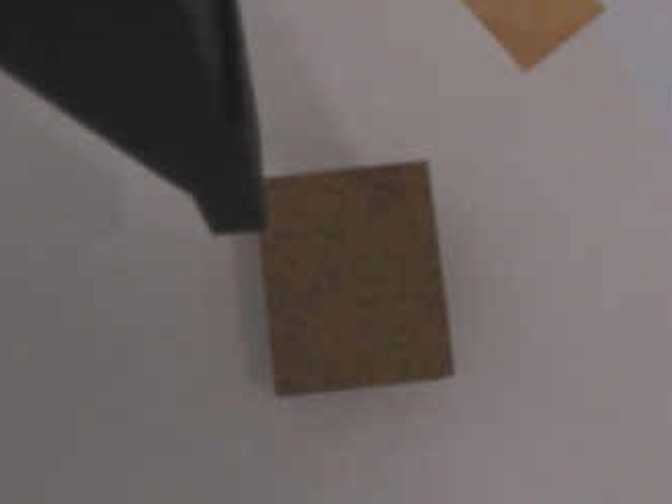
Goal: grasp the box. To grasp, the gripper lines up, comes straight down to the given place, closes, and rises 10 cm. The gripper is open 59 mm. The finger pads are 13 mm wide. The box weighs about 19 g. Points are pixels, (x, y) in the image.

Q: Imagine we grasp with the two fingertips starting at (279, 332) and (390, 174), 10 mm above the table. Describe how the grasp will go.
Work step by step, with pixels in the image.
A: Way in: a finger hits the box at (419, 168).
Answer: A finger hits the box on the way in.
